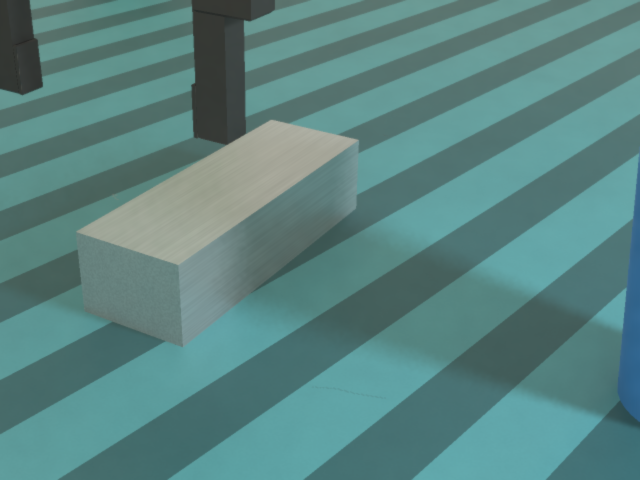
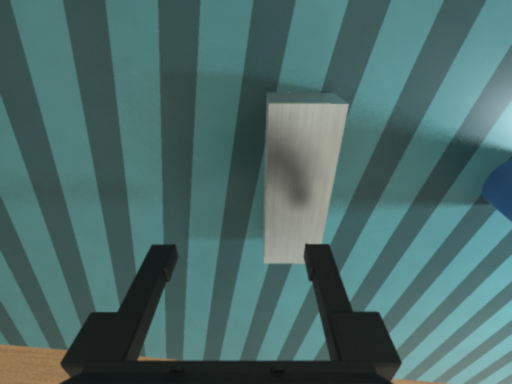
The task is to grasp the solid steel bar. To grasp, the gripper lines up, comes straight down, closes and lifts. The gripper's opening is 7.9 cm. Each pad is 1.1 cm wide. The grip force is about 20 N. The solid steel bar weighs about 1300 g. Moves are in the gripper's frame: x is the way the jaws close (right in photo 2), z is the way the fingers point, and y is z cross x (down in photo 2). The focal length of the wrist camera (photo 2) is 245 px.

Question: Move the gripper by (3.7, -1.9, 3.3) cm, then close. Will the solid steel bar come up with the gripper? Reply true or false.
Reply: true
